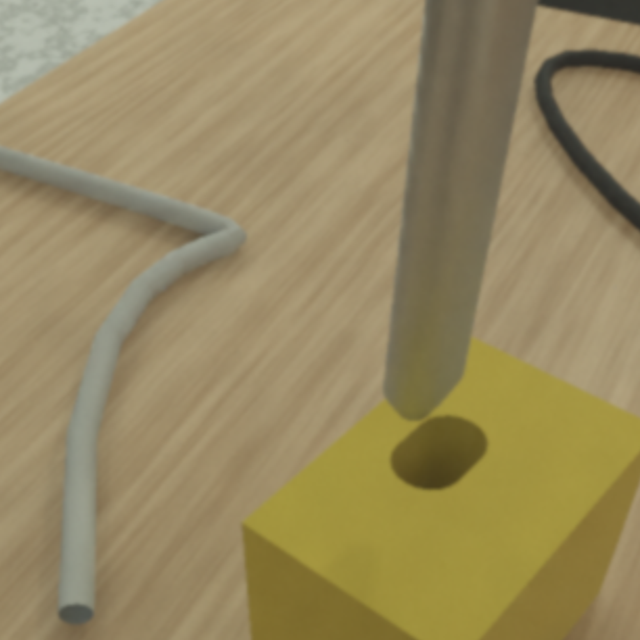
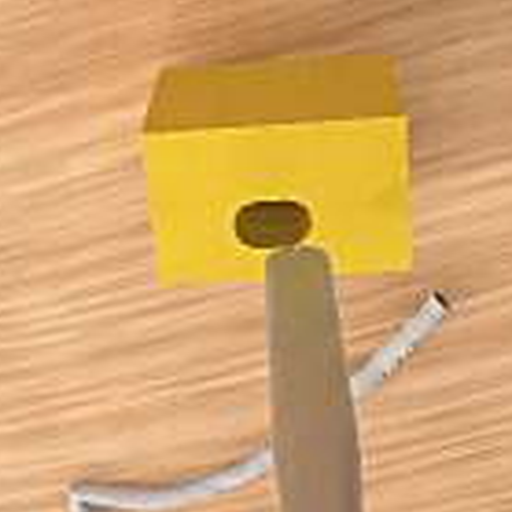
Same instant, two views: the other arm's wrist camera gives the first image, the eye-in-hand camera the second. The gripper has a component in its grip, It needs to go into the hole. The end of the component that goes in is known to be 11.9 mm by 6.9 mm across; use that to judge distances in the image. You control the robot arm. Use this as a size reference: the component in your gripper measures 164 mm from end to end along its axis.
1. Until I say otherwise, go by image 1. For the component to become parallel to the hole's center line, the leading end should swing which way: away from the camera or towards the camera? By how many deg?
Towards, 4°

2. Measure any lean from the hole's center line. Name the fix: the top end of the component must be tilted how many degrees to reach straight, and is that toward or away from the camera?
4 degrees away from the camera

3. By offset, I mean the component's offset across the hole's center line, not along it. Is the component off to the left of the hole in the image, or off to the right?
It's off to the left.

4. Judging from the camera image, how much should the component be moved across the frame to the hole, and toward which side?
3.2 mm toward the right

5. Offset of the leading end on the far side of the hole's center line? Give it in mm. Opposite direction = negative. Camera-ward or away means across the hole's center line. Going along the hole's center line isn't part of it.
-3.2

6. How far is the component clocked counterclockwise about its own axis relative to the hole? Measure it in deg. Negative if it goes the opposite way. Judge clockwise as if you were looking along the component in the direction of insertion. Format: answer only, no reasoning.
-1
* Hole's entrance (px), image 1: (439, 451)
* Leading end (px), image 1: (420, 402)
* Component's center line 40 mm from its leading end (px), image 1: (466, 104)
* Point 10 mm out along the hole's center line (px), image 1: (447, 396)
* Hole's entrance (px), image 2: (272, 224)
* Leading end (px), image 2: (296, 256)
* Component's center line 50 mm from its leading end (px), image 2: (311, 400)
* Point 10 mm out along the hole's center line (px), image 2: (272, 248)
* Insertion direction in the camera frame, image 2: [0.09, -0.36, 0.93]
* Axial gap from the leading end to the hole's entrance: 11.4 mm
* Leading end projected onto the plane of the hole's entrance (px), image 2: (296, 228)
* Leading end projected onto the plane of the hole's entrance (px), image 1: (413, 465)
